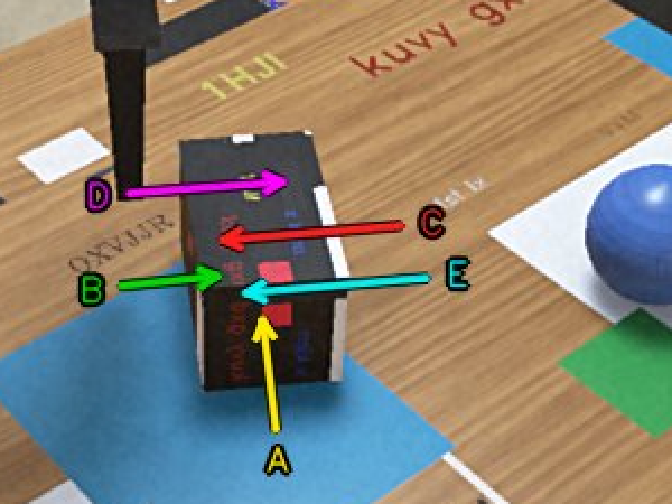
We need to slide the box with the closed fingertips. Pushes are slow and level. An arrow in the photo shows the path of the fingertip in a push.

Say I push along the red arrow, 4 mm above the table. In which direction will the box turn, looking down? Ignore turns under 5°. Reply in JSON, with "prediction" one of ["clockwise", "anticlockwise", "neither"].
{"prediction": "anticlockwise"}
